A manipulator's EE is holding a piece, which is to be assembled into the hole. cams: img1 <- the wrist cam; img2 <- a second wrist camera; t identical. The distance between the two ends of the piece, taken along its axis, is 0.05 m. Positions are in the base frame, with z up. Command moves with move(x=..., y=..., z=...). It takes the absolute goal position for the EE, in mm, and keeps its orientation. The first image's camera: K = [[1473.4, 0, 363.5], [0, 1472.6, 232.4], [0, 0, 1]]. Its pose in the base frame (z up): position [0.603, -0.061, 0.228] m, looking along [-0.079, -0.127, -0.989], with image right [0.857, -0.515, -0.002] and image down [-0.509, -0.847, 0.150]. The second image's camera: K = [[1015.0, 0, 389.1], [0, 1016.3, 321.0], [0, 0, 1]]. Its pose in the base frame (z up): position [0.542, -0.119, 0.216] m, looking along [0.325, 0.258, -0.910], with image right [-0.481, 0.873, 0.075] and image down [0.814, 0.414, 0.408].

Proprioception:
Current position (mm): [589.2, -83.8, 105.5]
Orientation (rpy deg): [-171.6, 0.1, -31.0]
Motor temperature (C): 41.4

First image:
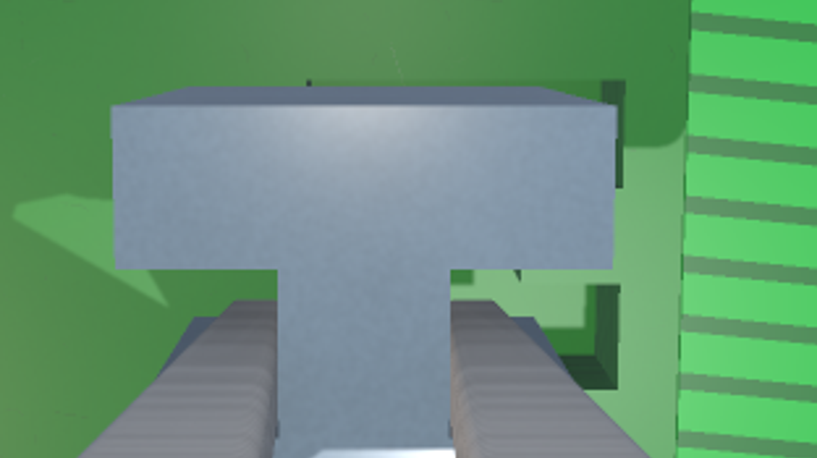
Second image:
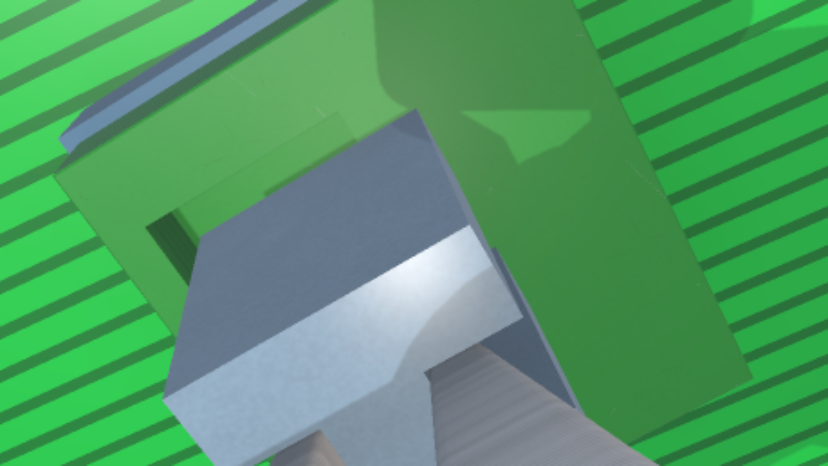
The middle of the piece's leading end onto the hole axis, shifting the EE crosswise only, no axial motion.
move(x=599.5, y=-90.8, z=105.5)
